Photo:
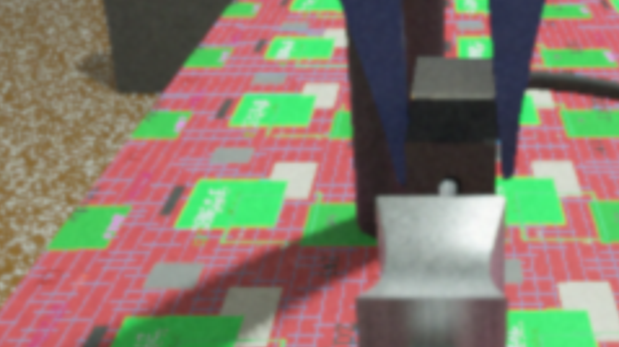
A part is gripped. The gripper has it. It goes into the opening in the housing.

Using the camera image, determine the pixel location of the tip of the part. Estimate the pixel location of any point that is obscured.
(448, 210)
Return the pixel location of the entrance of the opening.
(451, 205)
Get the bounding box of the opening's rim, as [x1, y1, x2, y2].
[440, 176, 462, 233]
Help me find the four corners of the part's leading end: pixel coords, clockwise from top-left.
(440, 182), (455, 182), (456, 238), (441, 238)
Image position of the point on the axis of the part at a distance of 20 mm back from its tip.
(442, 286)
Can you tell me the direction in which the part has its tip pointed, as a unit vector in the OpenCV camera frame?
[-0.02, -0.50, 0.87]
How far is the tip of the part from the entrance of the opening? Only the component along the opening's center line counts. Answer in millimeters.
24 mm
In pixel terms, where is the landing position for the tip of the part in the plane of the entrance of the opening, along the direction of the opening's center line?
(452, 142)
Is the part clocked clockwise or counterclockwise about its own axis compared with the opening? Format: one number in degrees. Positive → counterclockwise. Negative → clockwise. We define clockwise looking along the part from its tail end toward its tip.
0
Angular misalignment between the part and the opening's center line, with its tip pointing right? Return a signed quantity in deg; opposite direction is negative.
1
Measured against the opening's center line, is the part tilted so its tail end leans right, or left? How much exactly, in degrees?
1° left
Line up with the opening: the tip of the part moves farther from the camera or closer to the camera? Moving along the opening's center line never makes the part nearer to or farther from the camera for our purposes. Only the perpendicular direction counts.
farther
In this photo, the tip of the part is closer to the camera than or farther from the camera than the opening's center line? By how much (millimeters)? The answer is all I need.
11 mm closer
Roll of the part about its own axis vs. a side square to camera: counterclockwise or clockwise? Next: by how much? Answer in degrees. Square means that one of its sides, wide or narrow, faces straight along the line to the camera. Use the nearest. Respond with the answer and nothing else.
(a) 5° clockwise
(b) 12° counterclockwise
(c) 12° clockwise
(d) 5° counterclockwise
d
